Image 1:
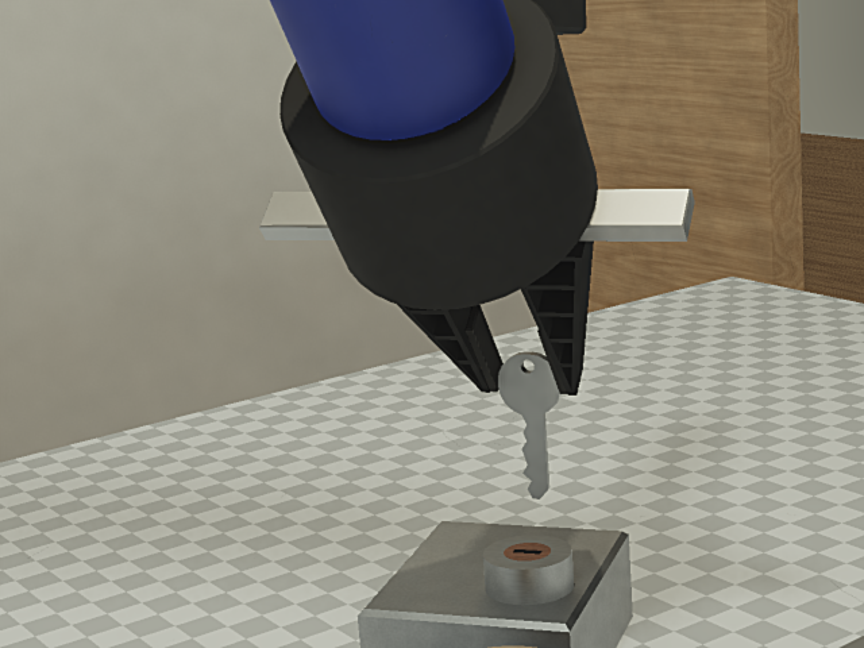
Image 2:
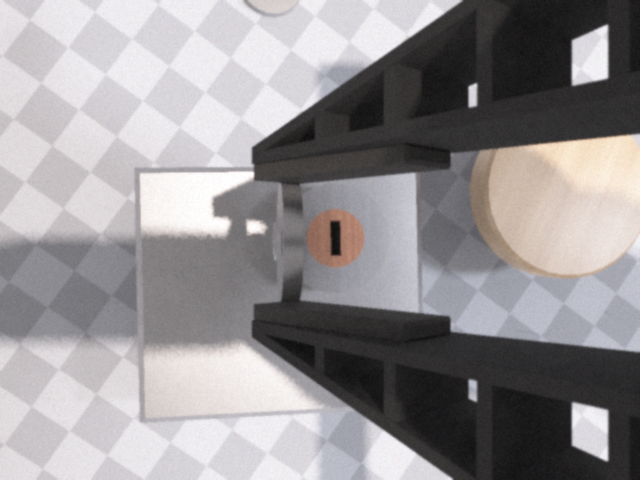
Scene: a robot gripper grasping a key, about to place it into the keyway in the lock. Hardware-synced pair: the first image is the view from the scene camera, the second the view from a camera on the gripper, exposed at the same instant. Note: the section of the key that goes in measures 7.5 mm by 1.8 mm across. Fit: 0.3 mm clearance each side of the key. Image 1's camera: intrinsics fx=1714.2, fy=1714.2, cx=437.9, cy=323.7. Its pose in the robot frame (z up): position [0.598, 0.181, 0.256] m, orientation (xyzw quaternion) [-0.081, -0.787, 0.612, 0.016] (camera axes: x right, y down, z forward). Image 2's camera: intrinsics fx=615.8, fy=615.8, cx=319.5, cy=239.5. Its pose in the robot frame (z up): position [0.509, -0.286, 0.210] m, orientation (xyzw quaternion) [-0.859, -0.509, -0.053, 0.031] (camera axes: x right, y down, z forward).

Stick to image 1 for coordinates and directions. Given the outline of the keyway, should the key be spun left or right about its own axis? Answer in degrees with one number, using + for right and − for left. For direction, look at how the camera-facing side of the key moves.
1.2
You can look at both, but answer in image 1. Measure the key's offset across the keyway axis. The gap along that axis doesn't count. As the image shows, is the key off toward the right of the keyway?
Yes
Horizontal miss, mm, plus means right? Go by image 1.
3.8 mm
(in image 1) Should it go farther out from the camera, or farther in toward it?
Farther in toward the camera, 13.6 mm.
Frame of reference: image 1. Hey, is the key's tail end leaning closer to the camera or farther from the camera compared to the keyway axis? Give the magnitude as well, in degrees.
0.0°
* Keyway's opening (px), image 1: (527, 551)
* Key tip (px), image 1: (537, 498)
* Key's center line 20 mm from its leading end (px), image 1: (533, 432)
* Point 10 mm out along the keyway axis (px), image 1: (525, 518)
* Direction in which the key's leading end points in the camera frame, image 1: [0.07, 0.97, 0.25]
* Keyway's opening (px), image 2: (335, 238)
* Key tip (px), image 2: (276, 241)
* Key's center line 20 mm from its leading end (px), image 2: (282, 241)
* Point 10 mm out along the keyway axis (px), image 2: (342, 238)
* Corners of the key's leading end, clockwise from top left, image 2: (272, 236), (281, 236), (281, 246), (272, 246)
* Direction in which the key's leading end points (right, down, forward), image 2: [-0.12, 0.00, 0.99]
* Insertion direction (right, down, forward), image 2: [-0.12, 0.00, 0.99]
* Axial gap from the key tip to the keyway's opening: 10.9 mm
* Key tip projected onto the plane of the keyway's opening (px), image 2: (274, 241)
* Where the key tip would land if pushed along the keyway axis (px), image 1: (539, 533)
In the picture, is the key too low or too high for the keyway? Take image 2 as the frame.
It's too low in the picture.
